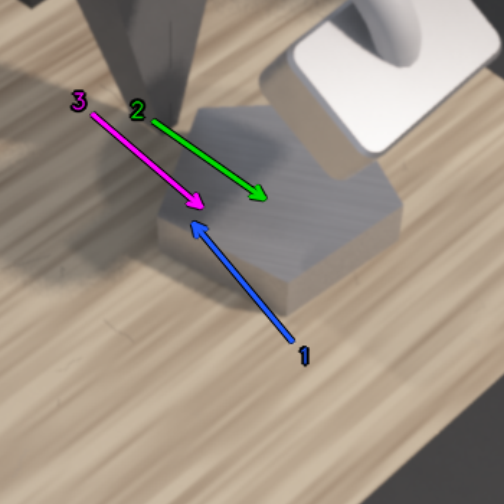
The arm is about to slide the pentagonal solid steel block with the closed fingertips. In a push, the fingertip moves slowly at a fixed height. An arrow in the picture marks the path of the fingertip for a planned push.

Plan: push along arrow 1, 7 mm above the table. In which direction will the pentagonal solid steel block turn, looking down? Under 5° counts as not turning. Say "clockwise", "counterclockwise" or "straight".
clockwise
